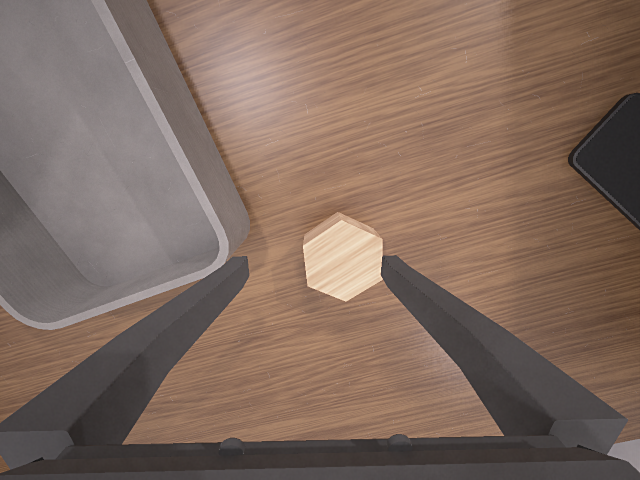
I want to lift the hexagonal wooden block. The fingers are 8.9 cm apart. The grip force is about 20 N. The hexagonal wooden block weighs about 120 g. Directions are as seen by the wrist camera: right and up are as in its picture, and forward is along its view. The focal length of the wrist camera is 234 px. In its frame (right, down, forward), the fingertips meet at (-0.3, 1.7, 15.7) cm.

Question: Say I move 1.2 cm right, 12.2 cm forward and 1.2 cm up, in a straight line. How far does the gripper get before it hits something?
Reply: About 7.4 cm
